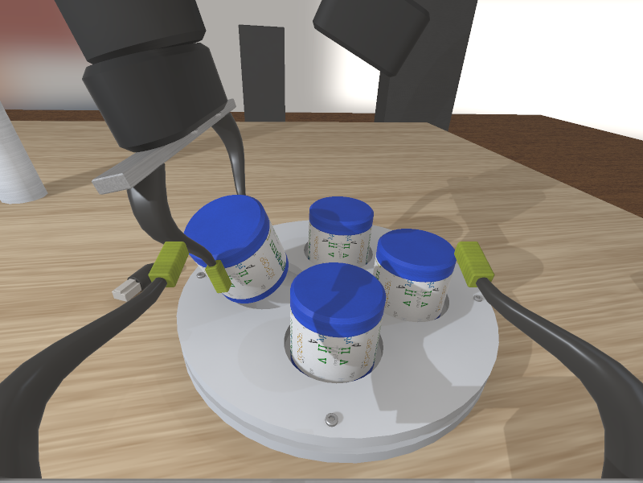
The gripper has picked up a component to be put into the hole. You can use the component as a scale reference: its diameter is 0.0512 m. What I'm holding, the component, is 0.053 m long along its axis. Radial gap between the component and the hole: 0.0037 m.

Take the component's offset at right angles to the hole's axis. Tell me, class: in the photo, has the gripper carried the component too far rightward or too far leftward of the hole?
It has carried it too far leftward.

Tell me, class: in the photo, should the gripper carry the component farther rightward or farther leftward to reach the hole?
It should carry it farther rightward.

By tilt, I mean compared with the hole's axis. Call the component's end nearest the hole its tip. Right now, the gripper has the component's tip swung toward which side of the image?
Right

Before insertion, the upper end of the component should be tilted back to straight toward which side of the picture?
Right

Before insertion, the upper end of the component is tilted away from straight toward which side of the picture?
Left

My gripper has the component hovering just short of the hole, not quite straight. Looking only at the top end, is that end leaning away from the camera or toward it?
Toward the camera.

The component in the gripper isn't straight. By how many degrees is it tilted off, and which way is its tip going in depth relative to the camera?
17°, tip away from the camera

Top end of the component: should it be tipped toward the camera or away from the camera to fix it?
away
